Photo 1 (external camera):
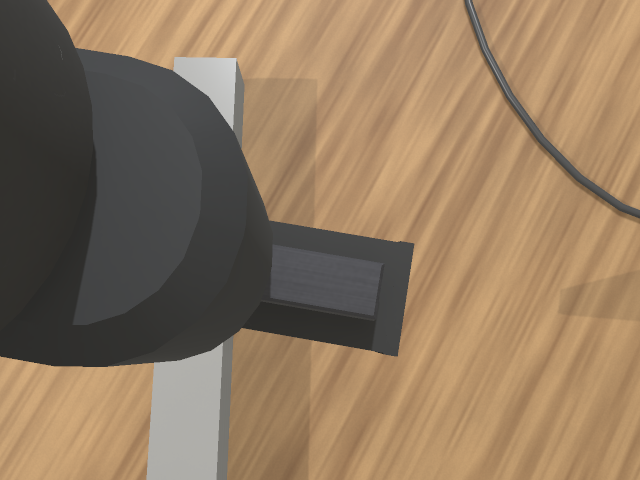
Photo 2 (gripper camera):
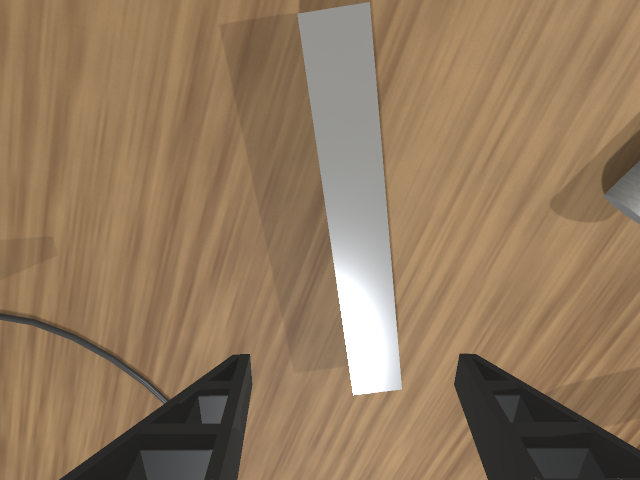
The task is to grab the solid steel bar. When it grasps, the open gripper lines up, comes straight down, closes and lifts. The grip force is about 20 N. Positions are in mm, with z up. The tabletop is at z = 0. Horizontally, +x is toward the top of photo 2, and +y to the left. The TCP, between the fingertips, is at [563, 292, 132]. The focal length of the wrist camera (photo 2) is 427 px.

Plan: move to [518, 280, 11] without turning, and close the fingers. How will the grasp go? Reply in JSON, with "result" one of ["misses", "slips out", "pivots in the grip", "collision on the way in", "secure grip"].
{"result": "pivots in the grip"}

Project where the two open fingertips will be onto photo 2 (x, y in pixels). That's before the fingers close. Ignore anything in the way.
[307, 282] and [399, 282]

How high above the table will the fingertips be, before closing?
11 mm
